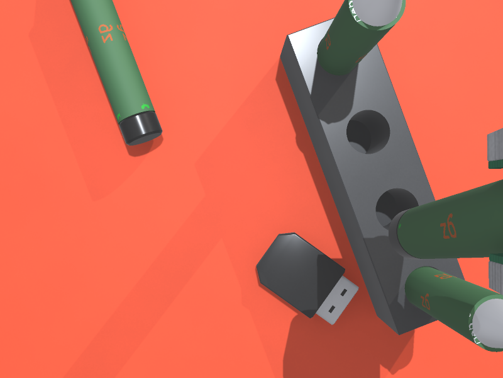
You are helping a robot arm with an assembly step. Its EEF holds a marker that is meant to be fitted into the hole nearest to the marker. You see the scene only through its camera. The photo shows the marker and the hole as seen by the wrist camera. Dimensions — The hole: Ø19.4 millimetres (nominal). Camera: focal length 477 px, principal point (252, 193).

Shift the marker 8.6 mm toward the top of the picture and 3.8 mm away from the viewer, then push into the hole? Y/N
No. Swing the marker's rear end 8° toward the bottom of the picture, pivoting on its leading end. Then make that move, and guide it straight in.
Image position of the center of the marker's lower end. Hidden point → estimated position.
(412, 234)
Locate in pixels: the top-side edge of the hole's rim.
(401, 188)
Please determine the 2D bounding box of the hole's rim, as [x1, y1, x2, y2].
[375, 188, 419, 232]
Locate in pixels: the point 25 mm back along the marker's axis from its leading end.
(440, 229)
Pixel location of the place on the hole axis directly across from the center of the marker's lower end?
(425, 213)
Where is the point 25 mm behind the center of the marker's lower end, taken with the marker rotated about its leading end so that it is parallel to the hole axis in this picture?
(440, 241)
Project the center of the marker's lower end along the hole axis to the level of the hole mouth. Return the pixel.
(385, 228)
